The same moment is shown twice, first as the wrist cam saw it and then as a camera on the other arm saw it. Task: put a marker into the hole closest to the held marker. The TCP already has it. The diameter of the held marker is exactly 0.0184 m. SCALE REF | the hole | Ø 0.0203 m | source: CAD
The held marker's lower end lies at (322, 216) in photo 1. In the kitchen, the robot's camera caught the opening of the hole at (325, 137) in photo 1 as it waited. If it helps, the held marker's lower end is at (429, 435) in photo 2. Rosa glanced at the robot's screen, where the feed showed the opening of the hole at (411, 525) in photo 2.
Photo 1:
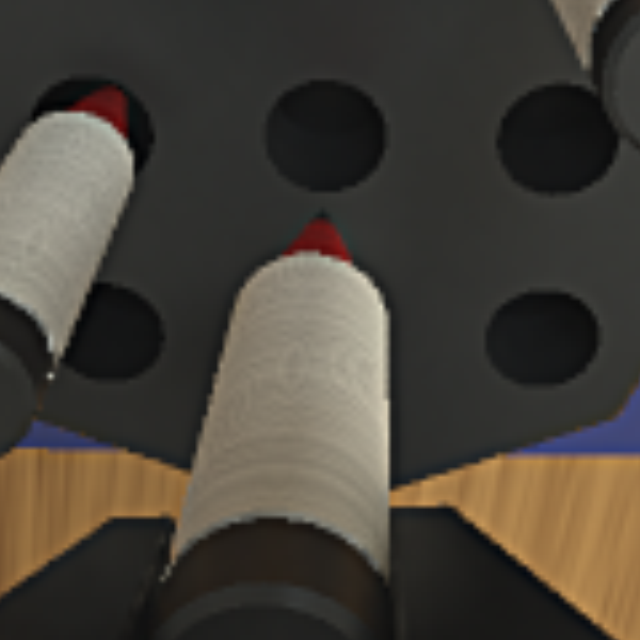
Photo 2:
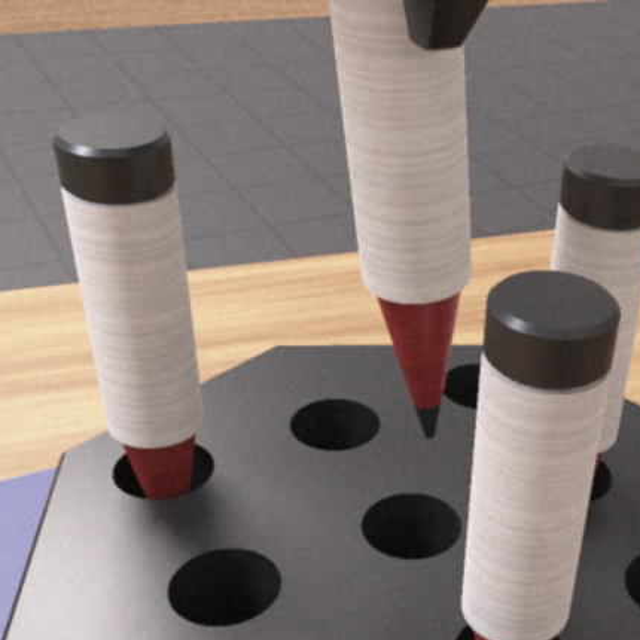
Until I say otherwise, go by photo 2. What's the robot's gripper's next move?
Swing the marker's rear end 5° right and 4° farther from the camera, pivoting on its leading end. Shift the marker 2.8 mm left and 1.8 mm closer to the camera. Then guide it straight in.
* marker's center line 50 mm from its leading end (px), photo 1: (302, 385)
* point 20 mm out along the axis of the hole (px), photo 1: (321, 191)
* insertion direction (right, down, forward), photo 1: [0.00, -0.36, 0.93]
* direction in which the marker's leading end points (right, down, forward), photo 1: [0.01, -0.25, 0.97]
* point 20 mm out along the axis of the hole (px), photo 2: (414, 446)
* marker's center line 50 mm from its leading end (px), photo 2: (411, 195)
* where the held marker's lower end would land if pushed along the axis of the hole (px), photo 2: (425, 519)
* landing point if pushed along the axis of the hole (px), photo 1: (327, 155)
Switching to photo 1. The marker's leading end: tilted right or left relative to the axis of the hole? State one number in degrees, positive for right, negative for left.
1
